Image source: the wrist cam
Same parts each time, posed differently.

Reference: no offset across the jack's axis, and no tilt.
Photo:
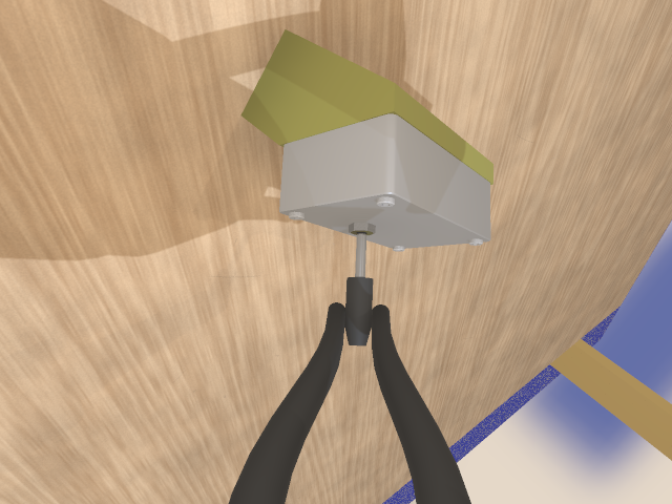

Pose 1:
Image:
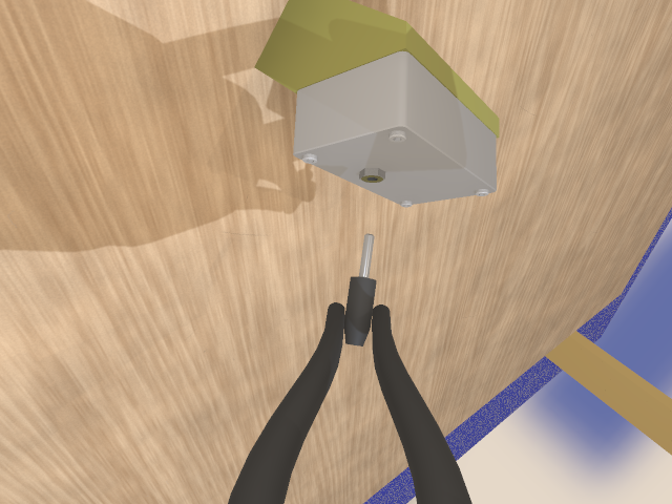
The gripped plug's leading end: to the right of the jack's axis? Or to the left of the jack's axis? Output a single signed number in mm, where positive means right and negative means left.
-0.2
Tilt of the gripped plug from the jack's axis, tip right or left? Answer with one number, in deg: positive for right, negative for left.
6
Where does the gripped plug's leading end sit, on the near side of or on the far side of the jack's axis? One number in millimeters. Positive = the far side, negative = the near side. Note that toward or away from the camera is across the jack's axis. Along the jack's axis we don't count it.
-2.2

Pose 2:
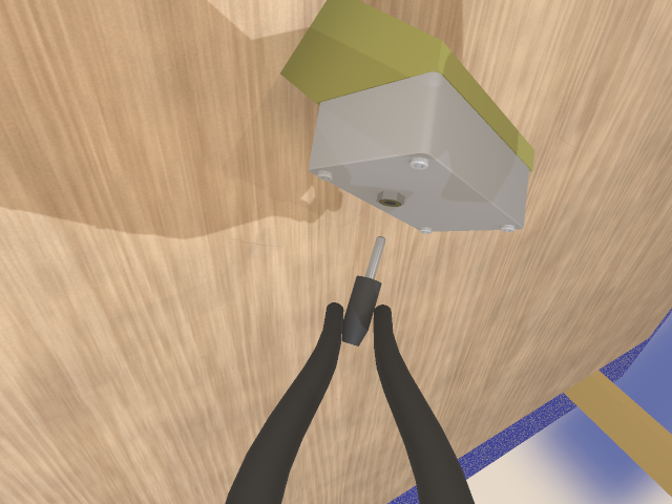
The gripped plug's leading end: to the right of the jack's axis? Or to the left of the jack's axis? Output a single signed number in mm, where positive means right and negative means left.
-1.3
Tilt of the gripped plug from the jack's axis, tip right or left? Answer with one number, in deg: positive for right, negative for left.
8
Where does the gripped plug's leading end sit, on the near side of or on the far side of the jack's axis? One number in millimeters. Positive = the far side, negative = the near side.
8.7
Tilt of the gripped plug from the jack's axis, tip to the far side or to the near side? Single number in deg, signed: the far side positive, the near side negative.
1

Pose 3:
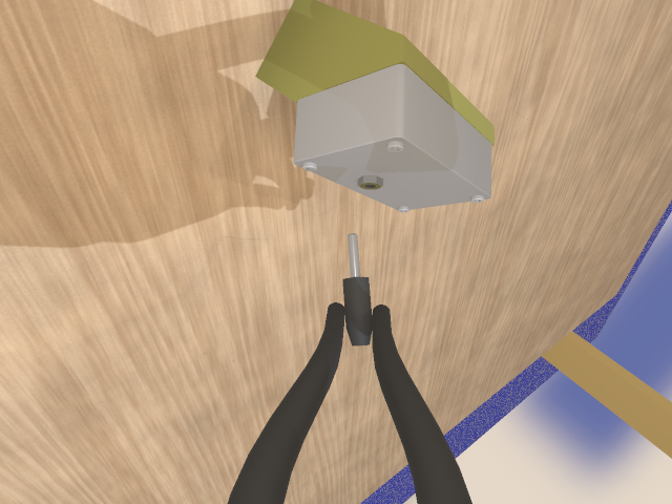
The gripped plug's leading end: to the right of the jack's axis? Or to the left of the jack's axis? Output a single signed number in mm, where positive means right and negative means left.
-6.6
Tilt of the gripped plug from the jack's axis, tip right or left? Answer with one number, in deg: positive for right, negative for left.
-7
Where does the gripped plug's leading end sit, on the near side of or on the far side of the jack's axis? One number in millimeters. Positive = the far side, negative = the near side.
-7.6
